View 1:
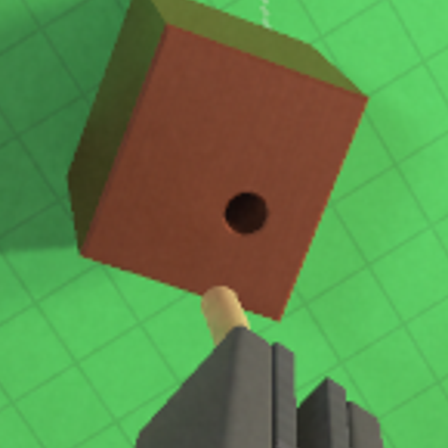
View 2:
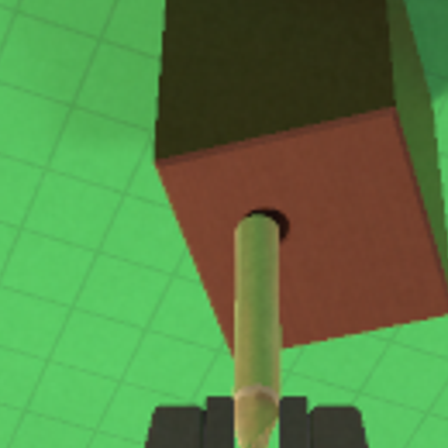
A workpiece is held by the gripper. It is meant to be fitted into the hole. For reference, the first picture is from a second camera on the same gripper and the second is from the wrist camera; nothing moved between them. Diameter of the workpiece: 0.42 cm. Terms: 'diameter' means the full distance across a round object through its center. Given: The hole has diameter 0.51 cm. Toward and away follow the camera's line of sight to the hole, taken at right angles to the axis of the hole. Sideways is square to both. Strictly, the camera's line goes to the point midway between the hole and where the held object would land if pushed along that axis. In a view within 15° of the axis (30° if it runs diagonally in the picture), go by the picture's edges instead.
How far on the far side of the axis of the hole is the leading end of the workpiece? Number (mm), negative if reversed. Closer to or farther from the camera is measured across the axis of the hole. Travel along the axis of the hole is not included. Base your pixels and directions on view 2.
-9
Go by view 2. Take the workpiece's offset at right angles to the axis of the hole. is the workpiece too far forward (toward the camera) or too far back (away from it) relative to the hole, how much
too far forward, 9 mm
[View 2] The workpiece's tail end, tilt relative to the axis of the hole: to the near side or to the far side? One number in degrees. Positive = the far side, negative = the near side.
0
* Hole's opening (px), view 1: (246, 214)
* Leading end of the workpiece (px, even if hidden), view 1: (219, 302)
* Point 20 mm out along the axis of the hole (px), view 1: (271, 262)
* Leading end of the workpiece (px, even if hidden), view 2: (258, 229)
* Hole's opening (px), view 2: (265, 228)
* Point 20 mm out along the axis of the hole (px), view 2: (265, 357)
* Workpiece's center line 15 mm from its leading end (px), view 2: (257, 331)
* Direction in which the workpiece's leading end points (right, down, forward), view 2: [0.00, -0.64, 0.77]
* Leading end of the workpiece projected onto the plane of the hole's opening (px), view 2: (258, 163)
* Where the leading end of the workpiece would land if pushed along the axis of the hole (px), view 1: (207, 275)
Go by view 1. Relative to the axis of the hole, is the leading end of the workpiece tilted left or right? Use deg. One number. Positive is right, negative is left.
0
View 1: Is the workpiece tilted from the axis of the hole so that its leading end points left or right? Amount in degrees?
0°
